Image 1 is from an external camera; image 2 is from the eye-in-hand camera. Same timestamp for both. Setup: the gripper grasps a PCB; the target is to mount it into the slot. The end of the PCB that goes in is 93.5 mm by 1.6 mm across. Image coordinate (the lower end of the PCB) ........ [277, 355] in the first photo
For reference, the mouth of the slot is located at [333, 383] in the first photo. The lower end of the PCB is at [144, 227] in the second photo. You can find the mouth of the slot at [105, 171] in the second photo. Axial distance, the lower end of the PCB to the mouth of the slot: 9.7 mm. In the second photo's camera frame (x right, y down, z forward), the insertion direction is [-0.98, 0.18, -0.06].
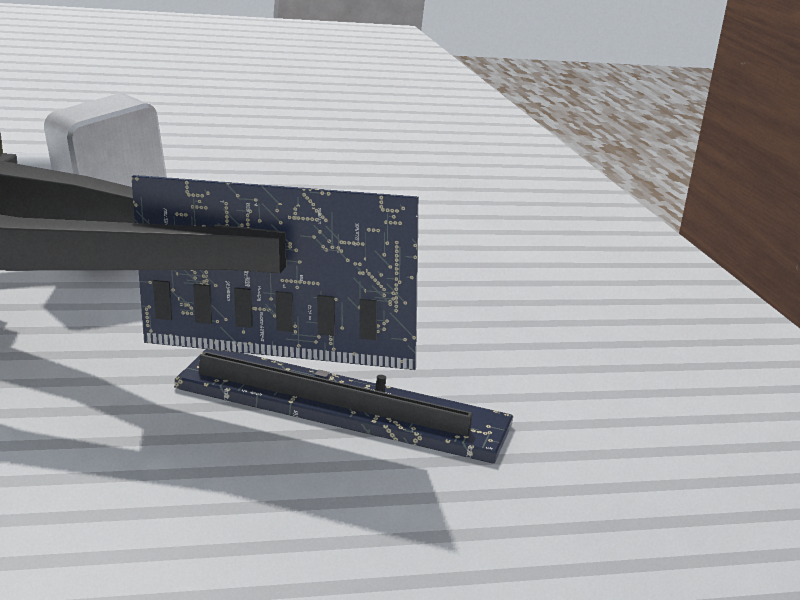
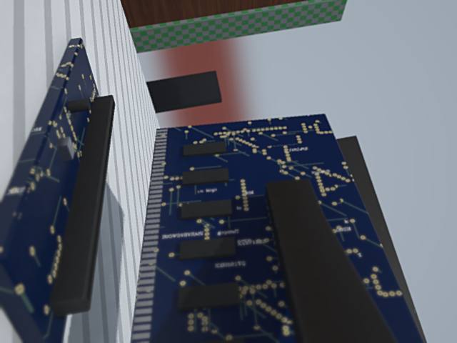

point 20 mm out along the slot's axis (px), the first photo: [339, 329]
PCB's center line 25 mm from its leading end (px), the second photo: [237, 218]
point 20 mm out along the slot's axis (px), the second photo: [173, 159]
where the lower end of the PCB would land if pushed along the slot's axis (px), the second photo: [108, 234]
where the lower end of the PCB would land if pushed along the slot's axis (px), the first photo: [275, 381]

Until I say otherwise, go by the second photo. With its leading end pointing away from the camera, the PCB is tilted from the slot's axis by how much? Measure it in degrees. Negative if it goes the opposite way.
3.4

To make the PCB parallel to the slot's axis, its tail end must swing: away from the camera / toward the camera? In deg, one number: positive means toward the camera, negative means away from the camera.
-3.4

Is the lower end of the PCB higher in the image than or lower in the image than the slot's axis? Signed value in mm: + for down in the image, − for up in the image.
17.3

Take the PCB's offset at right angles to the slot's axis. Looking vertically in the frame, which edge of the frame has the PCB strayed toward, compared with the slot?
The bottom edge

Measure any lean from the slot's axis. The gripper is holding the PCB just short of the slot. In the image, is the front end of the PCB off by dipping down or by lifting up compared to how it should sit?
up

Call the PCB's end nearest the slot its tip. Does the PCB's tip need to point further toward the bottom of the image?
Yes

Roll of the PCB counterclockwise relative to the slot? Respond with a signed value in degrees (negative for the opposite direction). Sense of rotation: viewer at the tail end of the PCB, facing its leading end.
3.7

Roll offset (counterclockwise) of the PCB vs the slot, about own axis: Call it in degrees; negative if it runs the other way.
3.7

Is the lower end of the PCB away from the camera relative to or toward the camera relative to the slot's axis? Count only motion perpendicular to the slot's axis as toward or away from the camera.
toward

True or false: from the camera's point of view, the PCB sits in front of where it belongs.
True

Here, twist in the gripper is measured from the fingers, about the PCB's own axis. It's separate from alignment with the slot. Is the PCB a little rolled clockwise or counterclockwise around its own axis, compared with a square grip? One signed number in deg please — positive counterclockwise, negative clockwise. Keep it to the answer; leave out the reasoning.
3.7

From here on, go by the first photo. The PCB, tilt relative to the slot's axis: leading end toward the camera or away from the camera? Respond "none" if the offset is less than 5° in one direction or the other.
none

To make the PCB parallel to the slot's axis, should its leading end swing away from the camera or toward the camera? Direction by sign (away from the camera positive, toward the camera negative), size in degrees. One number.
-0.3
